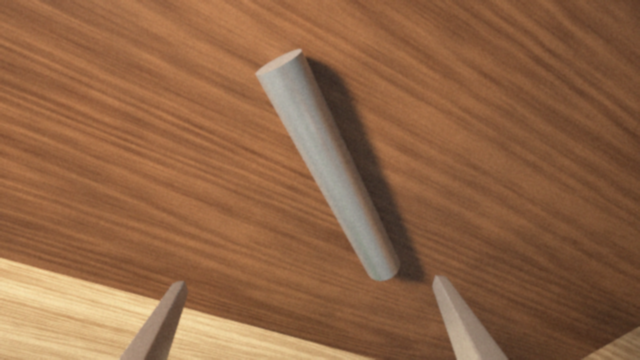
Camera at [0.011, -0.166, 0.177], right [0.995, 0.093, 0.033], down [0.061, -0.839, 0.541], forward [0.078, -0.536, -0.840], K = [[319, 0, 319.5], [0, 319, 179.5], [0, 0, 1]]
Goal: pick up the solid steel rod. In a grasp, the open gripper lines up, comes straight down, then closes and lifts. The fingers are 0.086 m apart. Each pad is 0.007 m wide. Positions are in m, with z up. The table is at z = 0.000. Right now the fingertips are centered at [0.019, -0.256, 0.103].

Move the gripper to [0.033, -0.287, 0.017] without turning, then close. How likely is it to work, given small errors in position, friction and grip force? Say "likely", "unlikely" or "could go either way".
could go either way

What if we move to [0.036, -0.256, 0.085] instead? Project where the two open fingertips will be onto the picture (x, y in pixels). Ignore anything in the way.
[245, 252] and [460, 247]

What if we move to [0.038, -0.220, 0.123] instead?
[221, 258] and [580, 250]

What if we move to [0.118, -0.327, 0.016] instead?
[379, 257] and [497, 254]

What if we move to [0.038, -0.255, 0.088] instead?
[249, 255] and [469, 250]

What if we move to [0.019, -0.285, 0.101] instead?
[197, 331] and [412, 325]

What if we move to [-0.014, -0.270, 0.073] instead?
[134, 248] and [330, 244]

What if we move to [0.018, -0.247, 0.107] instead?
[174, 279] and [443, 273]
